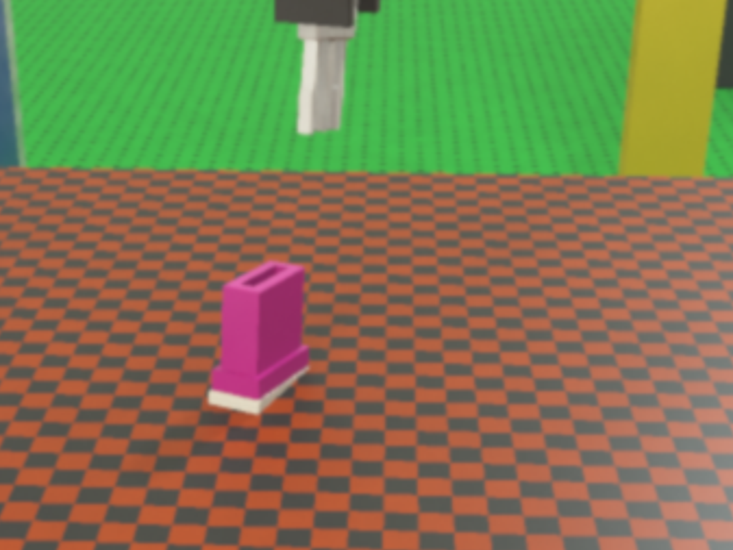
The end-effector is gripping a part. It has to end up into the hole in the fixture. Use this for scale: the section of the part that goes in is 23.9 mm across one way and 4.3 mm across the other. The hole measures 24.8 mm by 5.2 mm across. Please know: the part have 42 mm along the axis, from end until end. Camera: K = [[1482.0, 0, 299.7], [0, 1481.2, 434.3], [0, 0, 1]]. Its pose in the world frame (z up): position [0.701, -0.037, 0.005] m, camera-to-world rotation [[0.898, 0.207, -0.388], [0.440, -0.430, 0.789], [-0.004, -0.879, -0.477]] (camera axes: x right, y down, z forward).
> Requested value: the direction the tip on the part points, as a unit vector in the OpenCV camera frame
[-0.08, 0.95, 0.31]

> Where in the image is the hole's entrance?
[264, 275]

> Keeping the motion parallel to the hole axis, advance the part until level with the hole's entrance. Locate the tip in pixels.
[311, 284]

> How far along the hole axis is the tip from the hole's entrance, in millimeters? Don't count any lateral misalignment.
49.0 mm

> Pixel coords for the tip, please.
[319, 130]

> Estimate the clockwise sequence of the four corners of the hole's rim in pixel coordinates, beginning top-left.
[239, 284], [274, 265], [289, 267], [254, 287]

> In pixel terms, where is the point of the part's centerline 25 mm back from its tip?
[325, 46]

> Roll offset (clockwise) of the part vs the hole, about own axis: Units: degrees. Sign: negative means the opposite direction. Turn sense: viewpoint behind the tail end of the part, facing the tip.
0

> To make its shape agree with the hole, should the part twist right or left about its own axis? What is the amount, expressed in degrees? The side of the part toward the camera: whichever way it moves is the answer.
0 deg

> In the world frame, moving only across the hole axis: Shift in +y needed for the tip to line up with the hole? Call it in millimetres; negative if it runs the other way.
-0.1

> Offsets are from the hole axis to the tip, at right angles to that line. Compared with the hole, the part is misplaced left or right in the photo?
Right

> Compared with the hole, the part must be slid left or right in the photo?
Left

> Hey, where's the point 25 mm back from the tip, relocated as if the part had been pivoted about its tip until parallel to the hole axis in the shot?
[322, 47]

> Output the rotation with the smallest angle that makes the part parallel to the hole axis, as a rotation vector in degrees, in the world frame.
[6, 0, 0]

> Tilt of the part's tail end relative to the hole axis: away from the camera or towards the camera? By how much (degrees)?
Away, 5 deg

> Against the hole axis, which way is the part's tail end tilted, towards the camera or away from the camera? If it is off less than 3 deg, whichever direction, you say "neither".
Away

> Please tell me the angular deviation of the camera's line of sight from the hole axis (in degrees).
73 deg

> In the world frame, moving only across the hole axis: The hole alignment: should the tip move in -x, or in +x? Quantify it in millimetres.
-x, 16.9 mm

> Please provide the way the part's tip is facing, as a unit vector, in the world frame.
[0.01, -0.20, -0.98]

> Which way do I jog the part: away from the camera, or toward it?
away

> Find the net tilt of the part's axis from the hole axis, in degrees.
6 deg
